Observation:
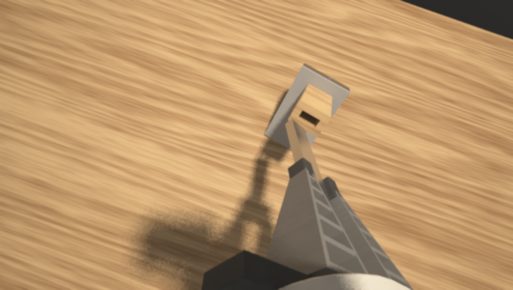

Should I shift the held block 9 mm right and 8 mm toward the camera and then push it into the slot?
No. Tilt the held block's tail end 21° left and 5° toward the camera, pivoting on its tip. Twist it 19° counterclockwise, as seen from its tail end. Then make that move, and slide it straight in.

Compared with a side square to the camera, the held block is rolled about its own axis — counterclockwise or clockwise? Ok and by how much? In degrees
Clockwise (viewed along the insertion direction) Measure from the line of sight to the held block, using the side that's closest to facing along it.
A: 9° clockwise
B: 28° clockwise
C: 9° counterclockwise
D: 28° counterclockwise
D
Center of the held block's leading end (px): x=294, y=126
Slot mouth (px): x=308, y=119
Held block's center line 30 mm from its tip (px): x=301, y=149
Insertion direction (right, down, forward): [0.32, -0.46, 0.83]
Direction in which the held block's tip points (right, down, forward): [-0.02, -0.62, 0.79]
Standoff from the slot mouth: 4 mm
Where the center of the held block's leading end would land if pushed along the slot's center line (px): x=295, y=124
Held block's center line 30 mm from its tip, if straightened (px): x=287, y=142
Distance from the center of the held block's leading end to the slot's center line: 12 mm
